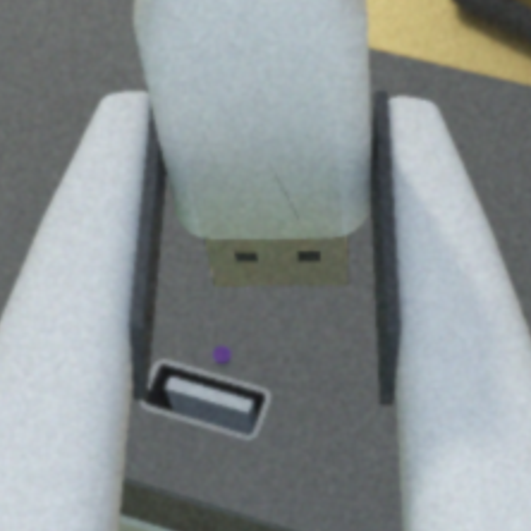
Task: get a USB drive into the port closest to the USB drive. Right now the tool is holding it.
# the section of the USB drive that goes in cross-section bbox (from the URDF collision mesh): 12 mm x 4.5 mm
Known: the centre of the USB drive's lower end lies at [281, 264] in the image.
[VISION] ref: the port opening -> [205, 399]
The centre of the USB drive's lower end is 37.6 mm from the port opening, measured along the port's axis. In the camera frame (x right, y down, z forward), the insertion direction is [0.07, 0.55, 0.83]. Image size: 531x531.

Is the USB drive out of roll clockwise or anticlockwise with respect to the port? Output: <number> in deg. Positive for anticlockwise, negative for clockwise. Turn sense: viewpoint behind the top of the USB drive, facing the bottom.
18

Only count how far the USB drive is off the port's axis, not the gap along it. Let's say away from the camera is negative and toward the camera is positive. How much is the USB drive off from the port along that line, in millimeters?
+5.7 mm

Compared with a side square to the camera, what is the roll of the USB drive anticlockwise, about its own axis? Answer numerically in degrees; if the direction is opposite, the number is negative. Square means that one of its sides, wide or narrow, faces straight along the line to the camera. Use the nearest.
-7

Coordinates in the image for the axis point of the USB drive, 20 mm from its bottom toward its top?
[267, 144]

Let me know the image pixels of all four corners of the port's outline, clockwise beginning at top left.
[160, 362], [267, 394], [252, 436], [143, 404]

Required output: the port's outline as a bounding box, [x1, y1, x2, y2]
[143, 362, 267, 436]

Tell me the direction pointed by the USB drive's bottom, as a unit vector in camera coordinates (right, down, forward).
[0.05, 0.56, 0.83]

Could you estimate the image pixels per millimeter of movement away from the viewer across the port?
8.5

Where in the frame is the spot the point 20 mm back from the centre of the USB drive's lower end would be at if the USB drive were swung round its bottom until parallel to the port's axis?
[263, 144]

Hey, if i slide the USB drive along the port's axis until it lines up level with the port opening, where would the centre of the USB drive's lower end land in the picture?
[306, 426]
